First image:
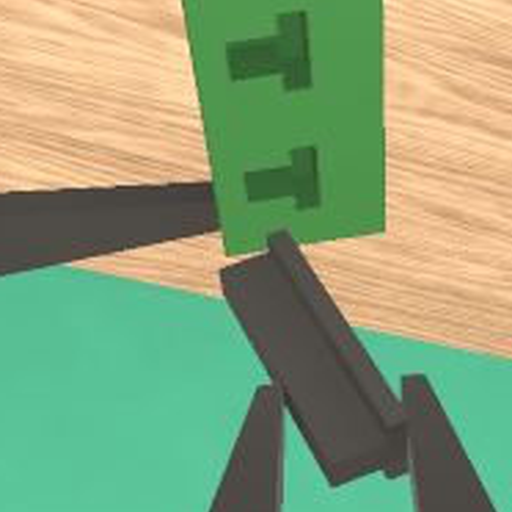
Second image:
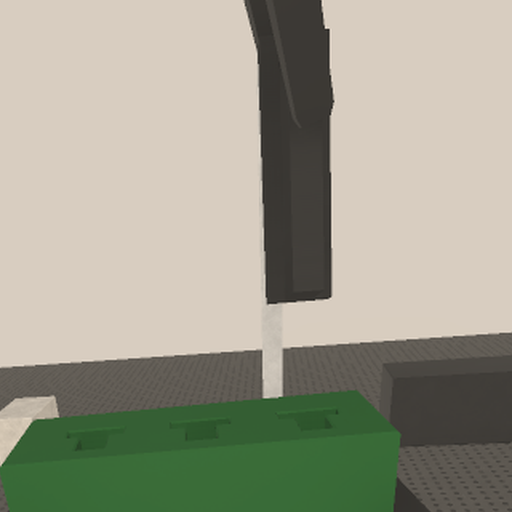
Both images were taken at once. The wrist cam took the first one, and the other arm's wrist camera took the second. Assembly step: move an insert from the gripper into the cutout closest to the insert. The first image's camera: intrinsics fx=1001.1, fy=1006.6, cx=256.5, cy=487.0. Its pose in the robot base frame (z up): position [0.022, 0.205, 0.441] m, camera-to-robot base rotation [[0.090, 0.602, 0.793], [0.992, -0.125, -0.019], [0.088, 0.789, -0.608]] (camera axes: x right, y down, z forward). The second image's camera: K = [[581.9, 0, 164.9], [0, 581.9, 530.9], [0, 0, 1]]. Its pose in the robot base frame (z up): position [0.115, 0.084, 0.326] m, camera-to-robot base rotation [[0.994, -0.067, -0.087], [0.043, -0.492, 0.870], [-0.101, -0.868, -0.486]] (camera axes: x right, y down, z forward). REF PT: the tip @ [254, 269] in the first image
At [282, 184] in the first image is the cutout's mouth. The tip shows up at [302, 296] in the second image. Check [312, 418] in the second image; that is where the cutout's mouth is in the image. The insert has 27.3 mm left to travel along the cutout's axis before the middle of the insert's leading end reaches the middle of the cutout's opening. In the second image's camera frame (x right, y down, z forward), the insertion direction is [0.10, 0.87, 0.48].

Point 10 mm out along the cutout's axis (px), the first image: [288, 217]
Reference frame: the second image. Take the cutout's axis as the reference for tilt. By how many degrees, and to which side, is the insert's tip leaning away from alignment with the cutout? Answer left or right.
2 degrees, right
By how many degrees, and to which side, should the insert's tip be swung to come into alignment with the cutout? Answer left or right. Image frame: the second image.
2 degrees, left
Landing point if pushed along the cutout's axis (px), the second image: [301, 431]
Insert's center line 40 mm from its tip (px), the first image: [354, 434]
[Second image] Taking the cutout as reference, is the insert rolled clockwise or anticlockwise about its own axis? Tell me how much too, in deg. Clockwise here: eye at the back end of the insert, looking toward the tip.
0 deg
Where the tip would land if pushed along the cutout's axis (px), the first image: [240, 173]
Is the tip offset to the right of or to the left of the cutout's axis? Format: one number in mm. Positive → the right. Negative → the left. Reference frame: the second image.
-2.3
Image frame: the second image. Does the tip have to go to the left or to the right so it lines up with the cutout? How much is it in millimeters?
Right, 2.3 mm
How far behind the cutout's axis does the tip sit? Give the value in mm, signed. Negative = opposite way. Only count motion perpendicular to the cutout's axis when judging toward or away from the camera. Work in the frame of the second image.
-8.0
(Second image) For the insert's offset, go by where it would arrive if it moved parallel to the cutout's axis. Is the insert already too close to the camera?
Yes
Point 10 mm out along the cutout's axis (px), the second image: [313, 374]
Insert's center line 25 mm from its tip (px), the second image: [299, 152]
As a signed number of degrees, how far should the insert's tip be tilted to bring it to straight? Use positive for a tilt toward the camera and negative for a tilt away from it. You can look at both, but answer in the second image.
-16°
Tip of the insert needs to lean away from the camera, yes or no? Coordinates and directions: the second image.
Yes
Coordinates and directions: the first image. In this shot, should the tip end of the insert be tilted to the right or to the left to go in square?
It should be tilted to the right.
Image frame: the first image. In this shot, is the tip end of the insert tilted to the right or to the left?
It's tilted to the left.
